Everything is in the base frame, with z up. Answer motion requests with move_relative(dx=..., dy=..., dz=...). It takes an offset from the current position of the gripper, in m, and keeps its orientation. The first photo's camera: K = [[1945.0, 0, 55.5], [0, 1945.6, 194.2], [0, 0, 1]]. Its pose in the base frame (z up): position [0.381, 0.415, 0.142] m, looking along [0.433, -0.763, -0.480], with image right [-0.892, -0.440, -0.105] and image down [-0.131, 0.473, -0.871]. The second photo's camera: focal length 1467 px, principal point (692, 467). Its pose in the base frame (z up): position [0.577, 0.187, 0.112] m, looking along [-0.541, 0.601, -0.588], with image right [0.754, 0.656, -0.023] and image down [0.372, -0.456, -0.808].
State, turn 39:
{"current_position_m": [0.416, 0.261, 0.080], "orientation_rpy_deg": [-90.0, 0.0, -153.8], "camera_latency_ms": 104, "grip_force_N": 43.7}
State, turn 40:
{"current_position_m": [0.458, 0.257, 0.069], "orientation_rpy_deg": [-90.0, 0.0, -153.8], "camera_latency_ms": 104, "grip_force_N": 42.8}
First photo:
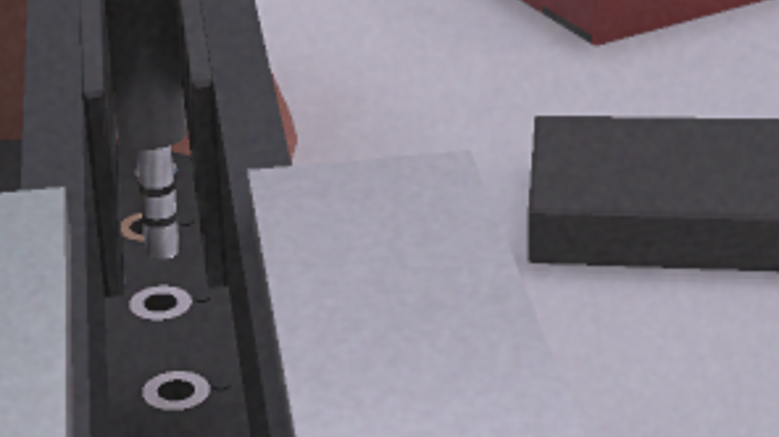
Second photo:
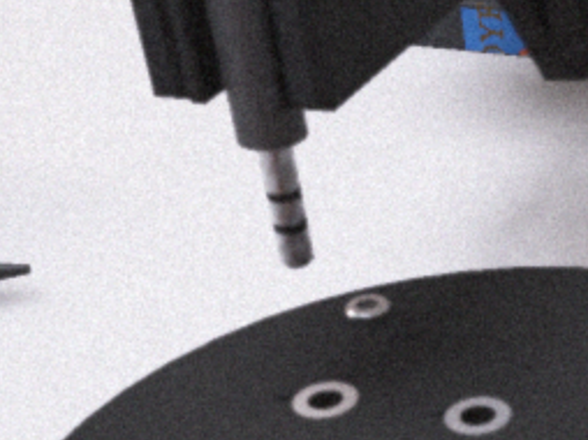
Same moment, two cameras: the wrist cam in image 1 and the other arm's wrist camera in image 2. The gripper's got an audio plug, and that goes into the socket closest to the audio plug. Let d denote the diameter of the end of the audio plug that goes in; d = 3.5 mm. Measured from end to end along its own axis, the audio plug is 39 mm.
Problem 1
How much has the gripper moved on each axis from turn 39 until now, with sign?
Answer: [0.042, -0.004, -0.011]

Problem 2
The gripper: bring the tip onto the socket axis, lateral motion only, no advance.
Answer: move_relative(dx=0.000, dy=0.000, dz=0.000)
